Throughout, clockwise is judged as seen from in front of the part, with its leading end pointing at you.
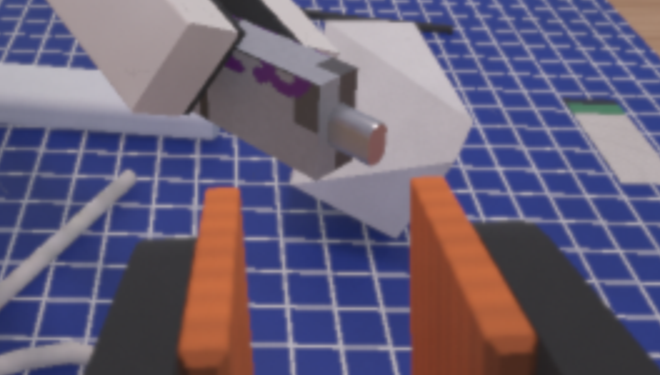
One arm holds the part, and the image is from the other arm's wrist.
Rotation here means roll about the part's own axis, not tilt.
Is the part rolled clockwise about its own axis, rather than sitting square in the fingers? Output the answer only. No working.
No

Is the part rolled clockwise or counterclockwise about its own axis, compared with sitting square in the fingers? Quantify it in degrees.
Counterclockwise, 25°

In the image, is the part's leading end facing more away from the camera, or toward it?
Toward
